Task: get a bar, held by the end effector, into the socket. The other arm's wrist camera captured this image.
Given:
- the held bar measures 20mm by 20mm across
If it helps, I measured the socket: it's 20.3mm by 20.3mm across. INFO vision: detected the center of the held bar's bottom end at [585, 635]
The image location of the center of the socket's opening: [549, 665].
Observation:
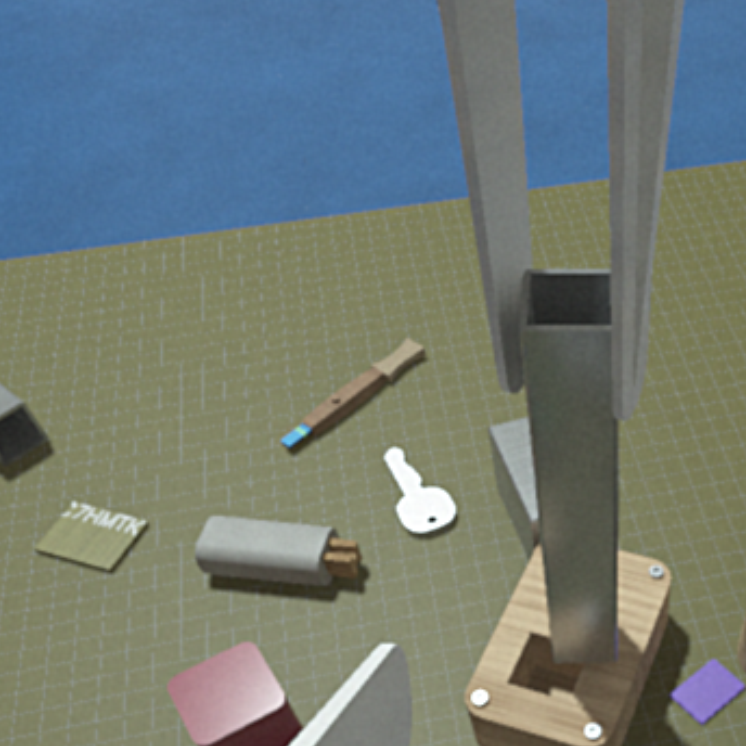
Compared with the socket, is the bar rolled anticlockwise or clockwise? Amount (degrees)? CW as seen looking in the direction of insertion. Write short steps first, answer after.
Across its leading end, its midline runs from [552, 635] to [617, 635]
Matched to the socket, that would run from [554, 627] to [615, 644]
So it's rolled about 19° anticlockwise
=> Anticlockwise, 19°
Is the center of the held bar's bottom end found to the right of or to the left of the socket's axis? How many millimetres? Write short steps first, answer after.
Leading end at [585, 635], socket at [549, 665]
Gap along the axis ≈ 5.7 mm
Pushed straight in, it lands at [585, 645]
Its miss has a component of 38.0 px to the right
Scale that way ≈ 3.21 px/mm
Offset = 38.0 / 3.21 = 11.8 mm
=> Right, 11.8 mm
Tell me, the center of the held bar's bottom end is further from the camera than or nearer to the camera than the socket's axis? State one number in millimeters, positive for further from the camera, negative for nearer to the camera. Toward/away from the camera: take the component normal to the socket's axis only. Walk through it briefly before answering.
Leading end at [585, 635], socket at [549, 665]
Gap along the axis ≈ 5.7 mm
Pushed straight in, it lands at [585, 645]
Its miss has a component of 16.6 px further from the camera
Scale that way ≈ 2.68 px/mm
Offset = 16.6 / 2.68 = 6.2 mm
=> 6.2
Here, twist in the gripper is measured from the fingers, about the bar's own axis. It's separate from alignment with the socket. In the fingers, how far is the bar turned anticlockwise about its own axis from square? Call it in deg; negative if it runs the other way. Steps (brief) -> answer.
Across its leading end, its midline runs from [552, 635] to [617, 635]
Square in the fingers, that would run from [554, 627] to [615, 644]
So it's rolled about 19° anticlockwise
=> 19
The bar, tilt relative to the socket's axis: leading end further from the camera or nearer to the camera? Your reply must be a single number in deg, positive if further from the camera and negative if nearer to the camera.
0
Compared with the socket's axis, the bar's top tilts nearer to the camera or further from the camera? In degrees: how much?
0°
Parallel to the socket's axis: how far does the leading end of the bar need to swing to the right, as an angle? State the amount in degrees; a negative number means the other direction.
0
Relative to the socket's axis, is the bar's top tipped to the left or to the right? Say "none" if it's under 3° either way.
none
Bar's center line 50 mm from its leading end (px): [580, 528]
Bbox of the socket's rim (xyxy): [506, 631, 591, 701]
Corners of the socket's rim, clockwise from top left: [530, 631], [591, 648], [568, 701], [506, 683]
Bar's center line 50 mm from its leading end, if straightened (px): [579, 529]
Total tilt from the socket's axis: 0°
